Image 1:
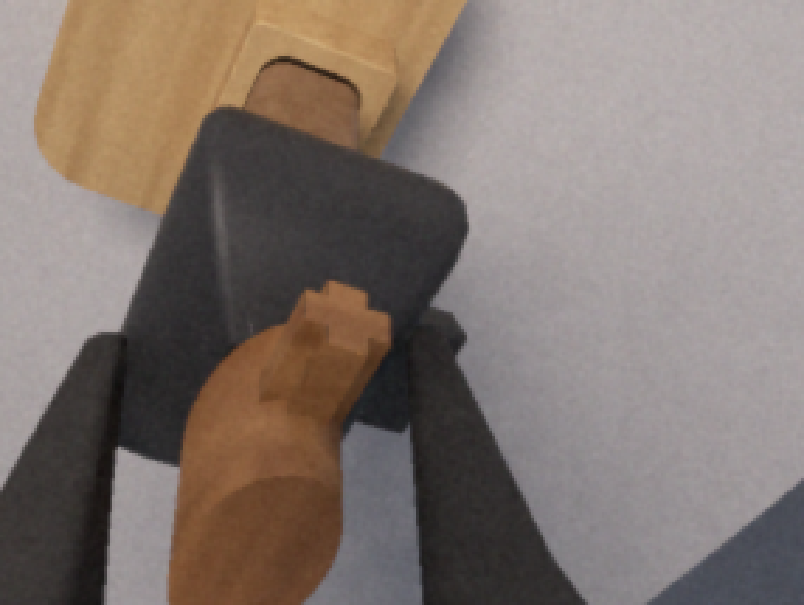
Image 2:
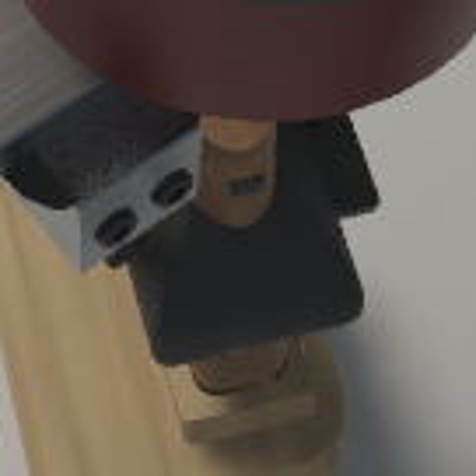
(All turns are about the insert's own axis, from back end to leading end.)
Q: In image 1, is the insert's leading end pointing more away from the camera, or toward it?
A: Away
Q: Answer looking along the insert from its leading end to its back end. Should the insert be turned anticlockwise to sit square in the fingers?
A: No
